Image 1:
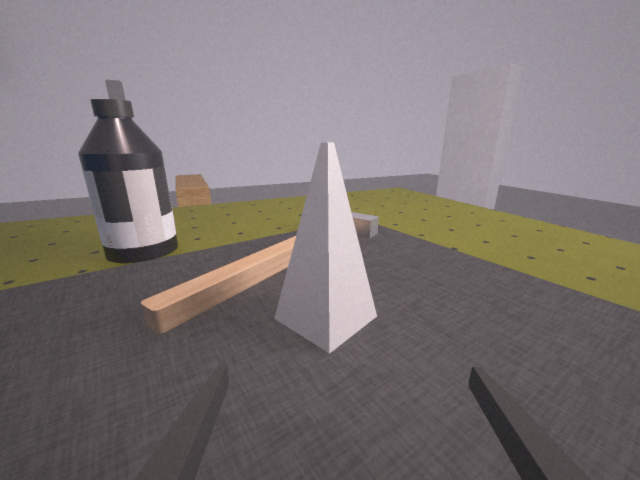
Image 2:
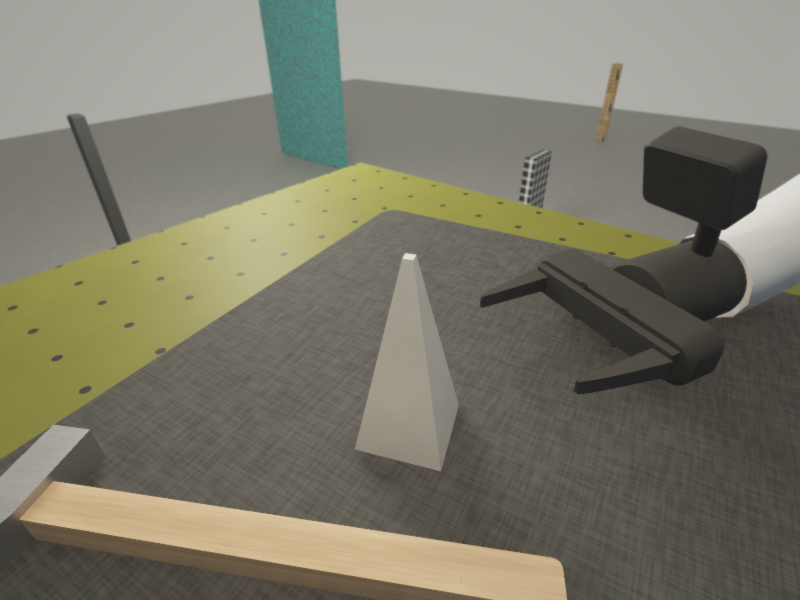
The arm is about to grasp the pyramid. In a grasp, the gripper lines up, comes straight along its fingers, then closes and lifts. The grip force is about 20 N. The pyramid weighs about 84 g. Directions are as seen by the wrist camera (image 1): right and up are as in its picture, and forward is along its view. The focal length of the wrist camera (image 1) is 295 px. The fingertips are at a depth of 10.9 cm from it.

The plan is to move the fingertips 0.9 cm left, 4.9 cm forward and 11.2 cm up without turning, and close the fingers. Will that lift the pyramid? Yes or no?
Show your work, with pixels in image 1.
Open fingertips: [239, 122] and [406, 122]
Their height above the table: 12.0 cm
Way in: clear.
Between the pads: nothing. They close 0.5 cm to the side of it.
Answer: No
